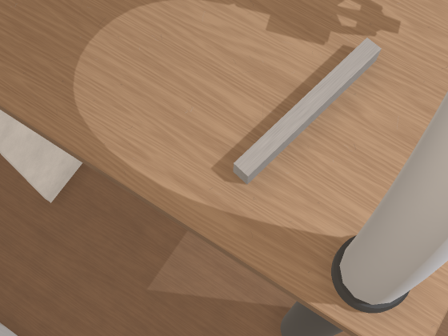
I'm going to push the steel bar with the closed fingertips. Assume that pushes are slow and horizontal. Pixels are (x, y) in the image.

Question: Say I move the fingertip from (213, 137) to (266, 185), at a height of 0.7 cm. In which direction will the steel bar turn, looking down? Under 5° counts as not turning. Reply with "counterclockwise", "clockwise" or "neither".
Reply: counterclockwise
